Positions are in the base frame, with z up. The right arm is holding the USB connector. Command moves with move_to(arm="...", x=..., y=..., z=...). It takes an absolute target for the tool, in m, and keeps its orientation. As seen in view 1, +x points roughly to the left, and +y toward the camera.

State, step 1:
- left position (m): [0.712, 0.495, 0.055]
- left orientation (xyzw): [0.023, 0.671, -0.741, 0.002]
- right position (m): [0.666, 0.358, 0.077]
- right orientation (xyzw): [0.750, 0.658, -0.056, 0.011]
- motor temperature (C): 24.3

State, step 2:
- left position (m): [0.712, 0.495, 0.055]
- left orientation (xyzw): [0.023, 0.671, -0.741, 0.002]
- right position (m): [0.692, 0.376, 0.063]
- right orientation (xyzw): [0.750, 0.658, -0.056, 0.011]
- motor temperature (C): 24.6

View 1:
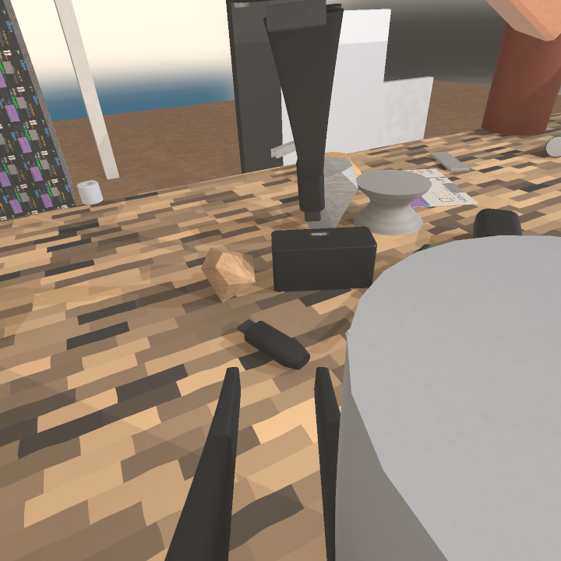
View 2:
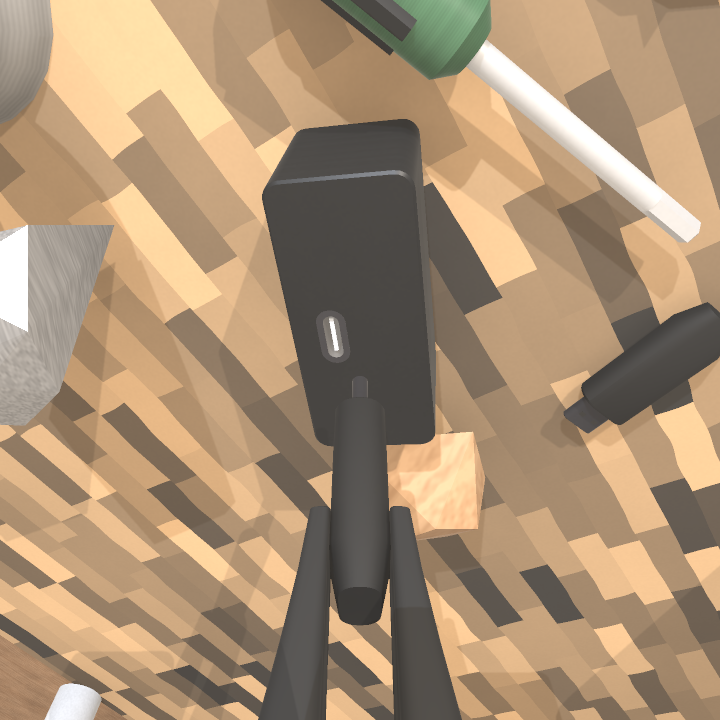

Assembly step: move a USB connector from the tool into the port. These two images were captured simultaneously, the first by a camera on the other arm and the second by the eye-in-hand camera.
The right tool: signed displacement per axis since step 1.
[0.026, 0.018, -0.014]
